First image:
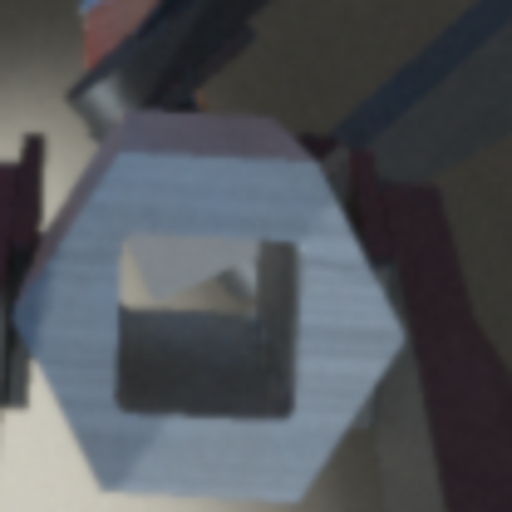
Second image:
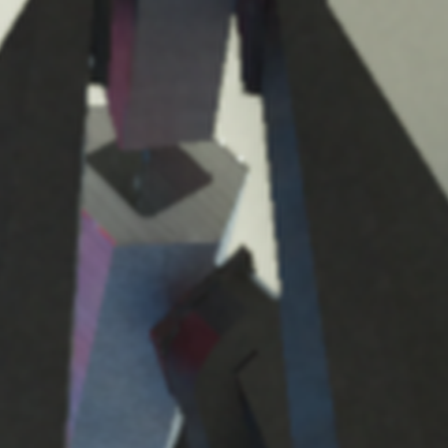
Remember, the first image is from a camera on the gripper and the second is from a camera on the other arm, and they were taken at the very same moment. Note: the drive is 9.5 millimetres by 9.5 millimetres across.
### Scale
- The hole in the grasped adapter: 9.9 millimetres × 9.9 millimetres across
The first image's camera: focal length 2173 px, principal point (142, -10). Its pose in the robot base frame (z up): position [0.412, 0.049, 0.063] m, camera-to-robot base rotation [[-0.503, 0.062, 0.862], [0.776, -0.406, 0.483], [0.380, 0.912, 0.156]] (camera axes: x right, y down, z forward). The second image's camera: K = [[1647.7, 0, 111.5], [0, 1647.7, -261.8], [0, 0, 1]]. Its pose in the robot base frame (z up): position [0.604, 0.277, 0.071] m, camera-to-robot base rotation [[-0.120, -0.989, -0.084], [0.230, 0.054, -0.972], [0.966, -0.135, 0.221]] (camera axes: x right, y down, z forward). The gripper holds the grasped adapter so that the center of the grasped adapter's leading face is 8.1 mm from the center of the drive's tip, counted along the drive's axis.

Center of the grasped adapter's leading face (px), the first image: (189, 241)
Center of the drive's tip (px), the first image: (184, 221)
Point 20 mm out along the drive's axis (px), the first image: (199, 275)
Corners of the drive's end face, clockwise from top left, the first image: (101, 192), (214, 139), (267, 250), (154, 303)
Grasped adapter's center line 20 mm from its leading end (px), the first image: (198, 279)
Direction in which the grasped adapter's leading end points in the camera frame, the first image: [-0.01, 0.00, 1.00]
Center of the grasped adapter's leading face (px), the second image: (148, 168)
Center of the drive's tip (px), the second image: (156, 109)
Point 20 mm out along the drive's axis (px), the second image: (138, 250)
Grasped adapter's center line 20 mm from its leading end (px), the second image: (117, 304)
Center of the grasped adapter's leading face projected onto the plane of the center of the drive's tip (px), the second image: (156, 109)
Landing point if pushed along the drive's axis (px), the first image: (184, 221)
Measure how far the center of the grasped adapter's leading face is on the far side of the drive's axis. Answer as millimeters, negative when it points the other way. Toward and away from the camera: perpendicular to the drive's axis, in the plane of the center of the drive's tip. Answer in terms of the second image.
0.0
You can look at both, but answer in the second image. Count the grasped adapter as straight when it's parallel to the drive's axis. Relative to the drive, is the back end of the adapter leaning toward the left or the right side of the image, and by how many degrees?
Toward the left side, 4 degrees
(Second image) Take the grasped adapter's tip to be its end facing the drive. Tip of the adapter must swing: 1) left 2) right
1
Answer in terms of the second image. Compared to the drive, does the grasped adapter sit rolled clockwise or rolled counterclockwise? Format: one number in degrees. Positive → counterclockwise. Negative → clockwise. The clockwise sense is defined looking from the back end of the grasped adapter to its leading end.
-28
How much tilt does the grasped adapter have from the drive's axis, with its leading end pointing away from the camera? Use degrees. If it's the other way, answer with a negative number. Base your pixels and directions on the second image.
2
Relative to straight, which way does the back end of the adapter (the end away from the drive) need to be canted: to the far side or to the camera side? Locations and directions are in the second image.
Far side
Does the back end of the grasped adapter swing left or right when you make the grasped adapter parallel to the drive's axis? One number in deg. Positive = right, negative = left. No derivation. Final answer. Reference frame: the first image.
2
